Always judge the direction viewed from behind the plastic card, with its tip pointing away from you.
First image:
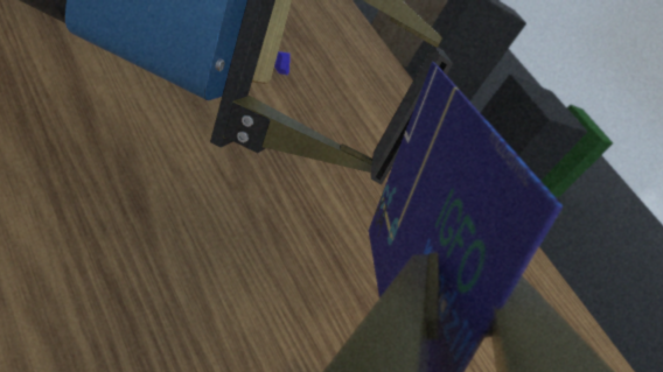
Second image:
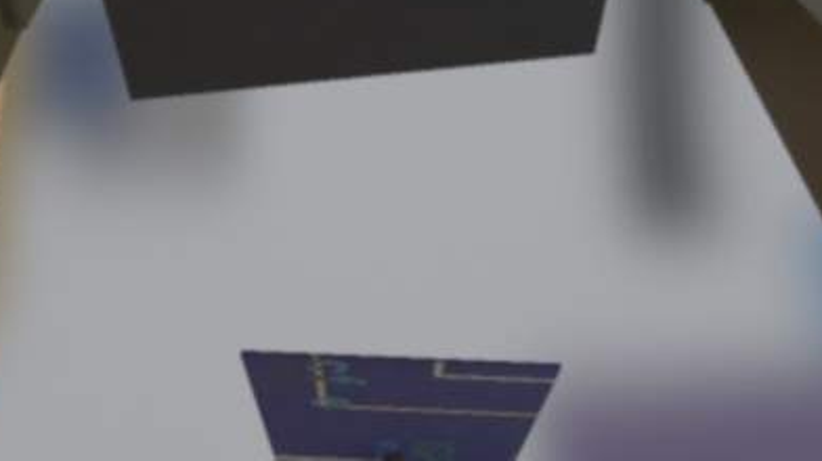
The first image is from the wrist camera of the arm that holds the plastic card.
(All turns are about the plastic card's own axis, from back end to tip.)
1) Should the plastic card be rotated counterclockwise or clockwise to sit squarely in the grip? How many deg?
Counterclockwise, 27.2°
